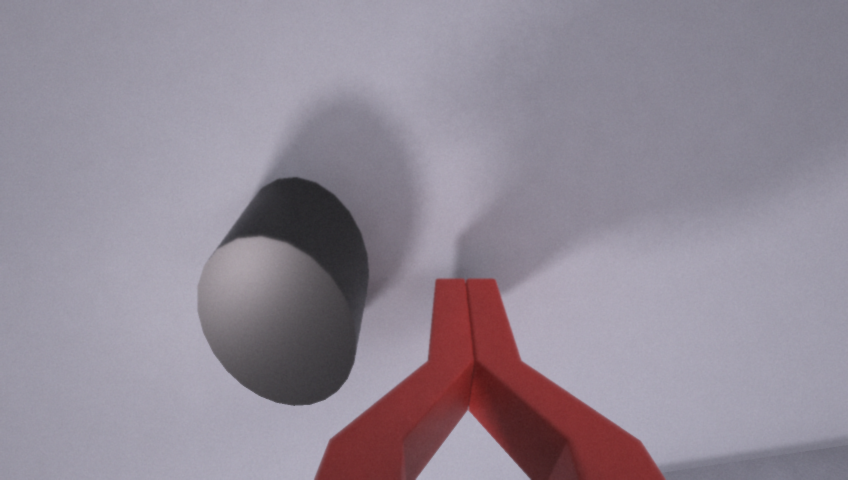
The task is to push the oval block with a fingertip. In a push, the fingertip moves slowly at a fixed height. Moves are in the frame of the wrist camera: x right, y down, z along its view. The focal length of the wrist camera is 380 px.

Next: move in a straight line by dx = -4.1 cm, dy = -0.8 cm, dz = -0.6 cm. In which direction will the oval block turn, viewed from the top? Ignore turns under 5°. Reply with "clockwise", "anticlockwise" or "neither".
anticlockwise

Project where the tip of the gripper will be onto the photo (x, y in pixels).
(306, 278)

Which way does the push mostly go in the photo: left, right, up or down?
left

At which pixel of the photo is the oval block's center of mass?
(295, 300)
